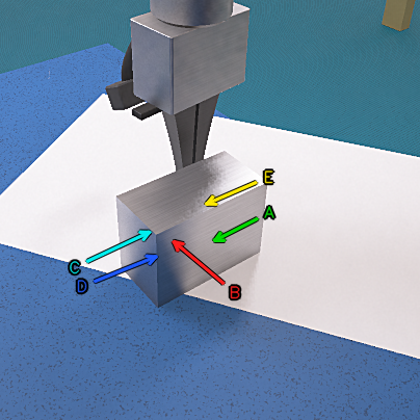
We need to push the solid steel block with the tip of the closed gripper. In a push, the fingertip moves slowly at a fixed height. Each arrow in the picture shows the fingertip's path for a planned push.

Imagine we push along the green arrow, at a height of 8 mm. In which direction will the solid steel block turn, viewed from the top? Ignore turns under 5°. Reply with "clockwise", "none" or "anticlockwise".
none
